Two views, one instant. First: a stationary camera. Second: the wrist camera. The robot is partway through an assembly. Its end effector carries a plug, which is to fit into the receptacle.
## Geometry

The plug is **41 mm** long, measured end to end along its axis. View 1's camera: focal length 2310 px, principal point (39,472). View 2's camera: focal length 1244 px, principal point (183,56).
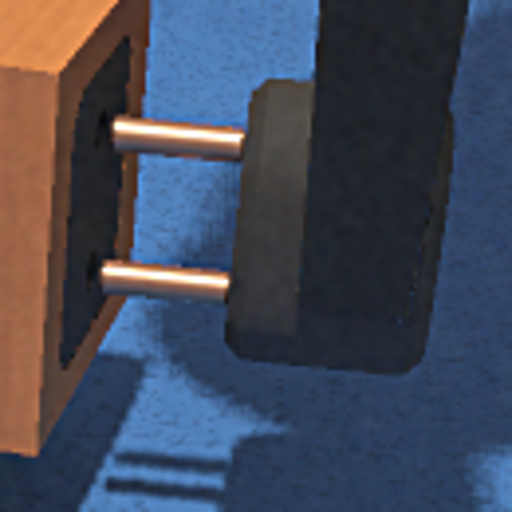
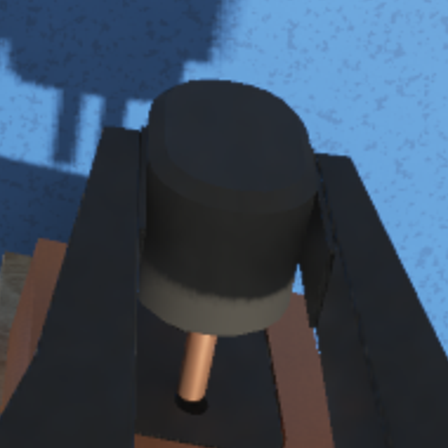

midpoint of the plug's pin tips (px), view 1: (106,205)
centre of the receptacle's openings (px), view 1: (96,202)
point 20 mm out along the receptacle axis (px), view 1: (253,226)
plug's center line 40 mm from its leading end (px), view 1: (427,238)
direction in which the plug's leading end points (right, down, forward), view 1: [-0.99, -0.11, 0.08]
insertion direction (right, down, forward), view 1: [-0.96, -0.17, 0.20]
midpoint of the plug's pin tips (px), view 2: (188,351)
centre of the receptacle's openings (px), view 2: (187,359)
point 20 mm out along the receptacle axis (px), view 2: (225,261)
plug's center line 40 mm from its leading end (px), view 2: (232,137)
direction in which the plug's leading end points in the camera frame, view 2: [-0.16, 0.88, 0.44]
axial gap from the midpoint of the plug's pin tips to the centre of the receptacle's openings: 1.4 mm
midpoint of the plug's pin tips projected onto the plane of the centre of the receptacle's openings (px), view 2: (186,358)
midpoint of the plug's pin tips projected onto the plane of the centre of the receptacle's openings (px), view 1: (96,204)
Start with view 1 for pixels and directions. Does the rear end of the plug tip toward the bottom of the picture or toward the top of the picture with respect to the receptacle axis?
up
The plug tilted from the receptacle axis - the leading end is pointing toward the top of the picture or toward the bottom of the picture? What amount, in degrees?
down, 3°
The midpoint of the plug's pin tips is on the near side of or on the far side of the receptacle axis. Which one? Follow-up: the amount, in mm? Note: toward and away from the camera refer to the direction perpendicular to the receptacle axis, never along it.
far side, 0.3 mm
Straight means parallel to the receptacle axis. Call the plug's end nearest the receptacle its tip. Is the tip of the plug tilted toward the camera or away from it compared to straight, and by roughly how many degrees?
Toward the camera, 7°
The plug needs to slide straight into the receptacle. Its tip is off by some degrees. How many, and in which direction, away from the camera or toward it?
7 degrees, toward the camera.
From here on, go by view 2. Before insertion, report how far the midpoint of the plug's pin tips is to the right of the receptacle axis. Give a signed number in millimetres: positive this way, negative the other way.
-0.3
